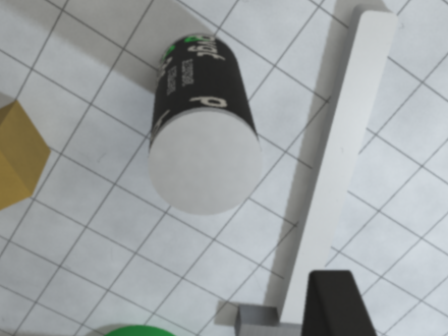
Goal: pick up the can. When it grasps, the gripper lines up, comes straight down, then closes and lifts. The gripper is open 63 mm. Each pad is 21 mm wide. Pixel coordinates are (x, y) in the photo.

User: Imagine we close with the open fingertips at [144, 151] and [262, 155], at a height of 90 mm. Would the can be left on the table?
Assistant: No.
